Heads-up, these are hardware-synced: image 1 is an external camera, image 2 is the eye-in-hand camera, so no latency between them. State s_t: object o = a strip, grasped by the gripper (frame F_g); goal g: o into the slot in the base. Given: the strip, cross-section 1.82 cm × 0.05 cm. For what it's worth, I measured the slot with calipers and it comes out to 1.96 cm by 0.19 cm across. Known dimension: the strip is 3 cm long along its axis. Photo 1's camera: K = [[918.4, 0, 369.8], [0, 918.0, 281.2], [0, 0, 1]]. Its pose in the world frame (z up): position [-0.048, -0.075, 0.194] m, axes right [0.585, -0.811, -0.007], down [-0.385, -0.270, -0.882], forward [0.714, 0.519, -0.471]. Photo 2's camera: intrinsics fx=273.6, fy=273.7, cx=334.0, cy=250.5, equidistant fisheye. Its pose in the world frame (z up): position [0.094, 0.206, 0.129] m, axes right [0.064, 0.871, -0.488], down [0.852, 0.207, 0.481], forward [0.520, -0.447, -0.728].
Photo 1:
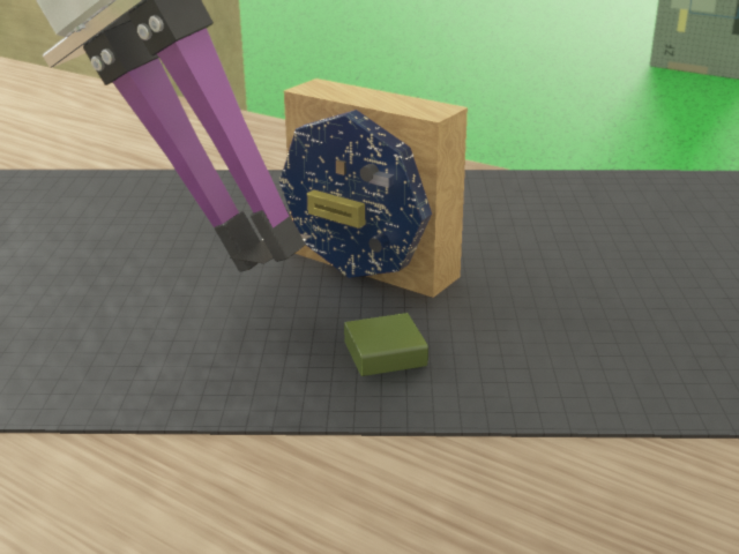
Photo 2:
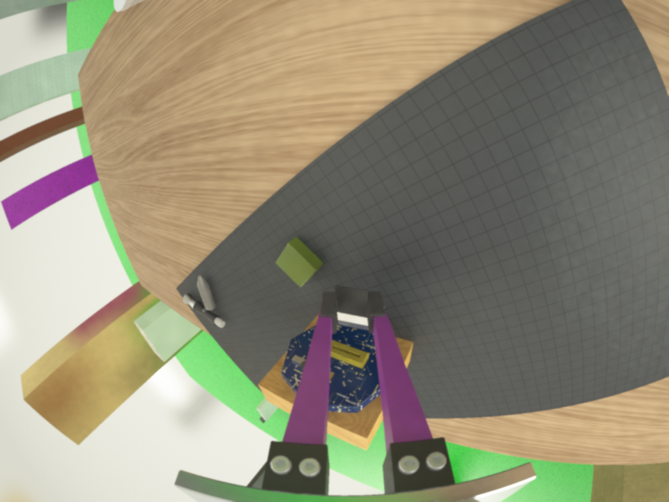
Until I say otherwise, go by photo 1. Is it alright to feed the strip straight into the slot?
Not yet. Twist the strip 9° clockwise, as seen from its rear end. Move the strip 0.7 mm up in the image and 5.5 mm towards the camera. Then slide it straight in.

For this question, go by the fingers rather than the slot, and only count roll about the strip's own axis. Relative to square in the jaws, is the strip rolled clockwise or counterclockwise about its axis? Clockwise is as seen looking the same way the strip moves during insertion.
Clockwise
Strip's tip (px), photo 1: (294, 234)
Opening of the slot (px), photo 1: (332, 210)
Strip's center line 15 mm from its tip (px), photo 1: (271, 247)
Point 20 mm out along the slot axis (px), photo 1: (303, 227)
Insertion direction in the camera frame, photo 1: [0.57, -0.39, 0.72]
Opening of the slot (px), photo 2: (346, 351)
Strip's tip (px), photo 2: (353, 327)
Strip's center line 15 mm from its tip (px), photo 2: (352, 308)
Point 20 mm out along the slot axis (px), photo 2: (344, 330)
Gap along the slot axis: 21.1 mm
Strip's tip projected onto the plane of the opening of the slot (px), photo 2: (354, 349)
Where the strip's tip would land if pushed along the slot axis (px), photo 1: (325, 216)
